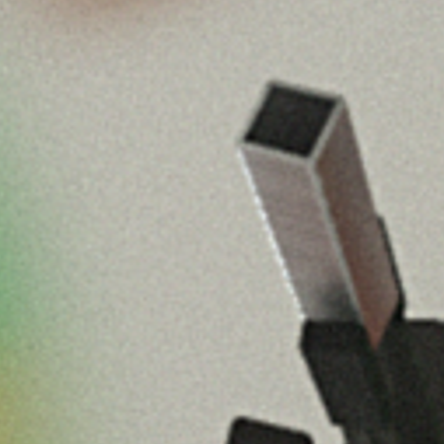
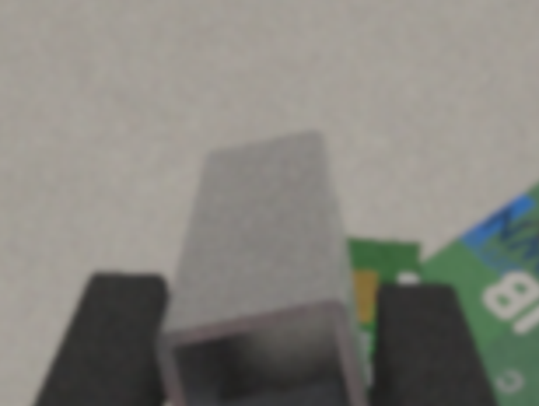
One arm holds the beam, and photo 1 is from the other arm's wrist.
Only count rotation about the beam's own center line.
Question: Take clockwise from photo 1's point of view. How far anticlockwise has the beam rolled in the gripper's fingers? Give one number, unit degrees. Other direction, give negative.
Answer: -14

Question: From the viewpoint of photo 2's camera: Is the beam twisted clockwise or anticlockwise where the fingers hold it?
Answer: Anticlockwise

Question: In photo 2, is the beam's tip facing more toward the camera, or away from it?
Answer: Away
